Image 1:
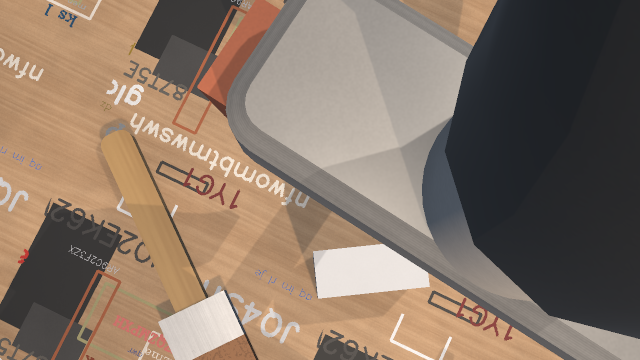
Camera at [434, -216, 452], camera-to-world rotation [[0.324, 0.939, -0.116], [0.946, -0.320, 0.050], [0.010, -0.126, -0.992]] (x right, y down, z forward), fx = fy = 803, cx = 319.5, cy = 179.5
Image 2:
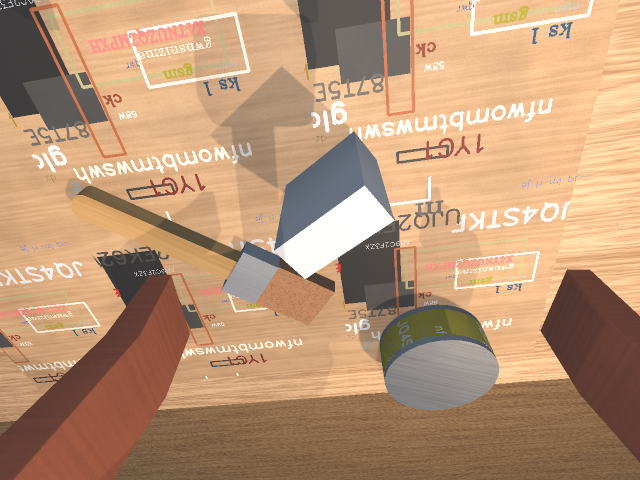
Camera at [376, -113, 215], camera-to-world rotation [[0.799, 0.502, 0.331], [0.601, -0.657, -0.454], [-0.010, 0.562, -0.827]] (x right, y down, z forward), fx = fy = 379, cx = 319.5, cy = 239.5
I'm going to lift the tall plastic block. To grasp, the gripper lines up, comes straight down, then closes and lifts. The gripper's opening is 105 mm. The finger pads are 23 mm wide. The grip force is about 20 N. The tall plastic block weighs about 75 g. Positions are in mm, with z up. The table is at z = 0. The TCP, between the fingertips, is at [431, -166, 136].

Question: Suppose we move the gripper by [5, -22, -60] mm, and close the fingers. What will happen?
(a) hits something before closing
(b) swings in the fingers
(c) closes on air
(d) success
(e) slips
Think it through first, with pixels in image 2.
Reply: Open fingertips: [212, 245] and [447, 241]
Their height above the table: 76 mm
Way in: clear.
Between the pads: nothing. They close 5 mm short of it.
Answer: c

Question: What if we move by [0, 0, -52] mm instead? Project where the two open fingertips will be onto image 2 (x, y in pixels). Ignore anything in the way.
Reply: [222, 214] and [486, 209]

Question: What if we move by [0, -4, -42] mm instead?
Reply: [211, 235] and [488, 230]

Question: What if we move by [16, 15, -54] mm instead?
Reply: [276, 208] and [542, 203]

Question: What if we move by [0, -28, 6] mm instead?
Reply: [134, 374] and [481, 371]

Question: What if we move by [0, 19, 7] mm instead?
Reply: [206, 281] and [636, 275]

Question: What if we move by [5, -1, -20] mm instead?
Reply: [211, 272] and [528, 268]

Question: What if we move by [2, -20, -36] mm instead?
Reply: [192, 271] and [463, 268]

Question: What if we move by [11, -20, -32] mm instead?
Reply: [210, 291] and [482, 288]
